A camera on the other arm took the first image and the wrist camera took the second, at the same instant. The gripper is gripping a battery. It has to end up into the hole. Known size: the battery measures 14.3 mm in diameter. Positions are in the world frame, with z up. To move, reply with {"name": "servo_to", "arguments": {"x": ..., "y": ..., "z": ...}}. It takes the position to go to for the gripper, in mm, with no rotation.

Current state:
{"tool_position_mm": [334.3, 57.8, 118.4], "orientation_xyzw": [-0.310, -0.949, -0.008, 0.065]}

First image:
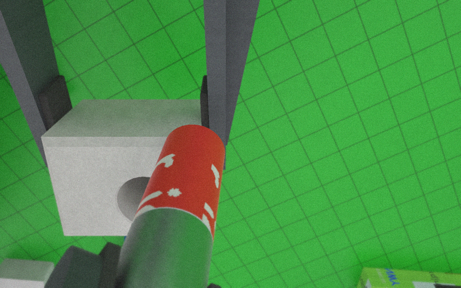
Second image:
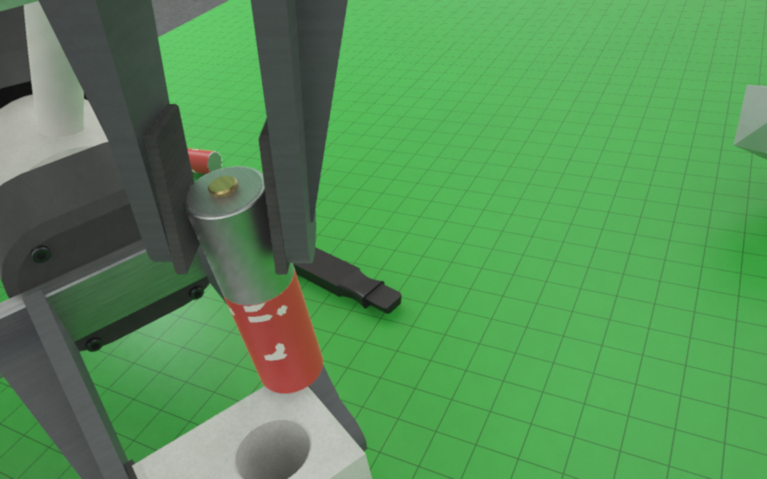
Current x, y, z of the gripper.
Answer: [334.3, 57.8, 118.4]

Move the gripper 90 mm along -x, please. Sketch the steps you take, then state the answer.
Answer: Now at [334.3, 57.8, 118.4]
Move by [-90.0, 0.0, 0.0]
x: 334.3 - 90.0 = 244.3
y: 57.8 + 0.0 = 57.8
z: 118.4 + 0.0 = 118.4
=> {"name": "servo_to", "arguments": {"x": 244.3, "y": 57.8, "z": 118.4}}
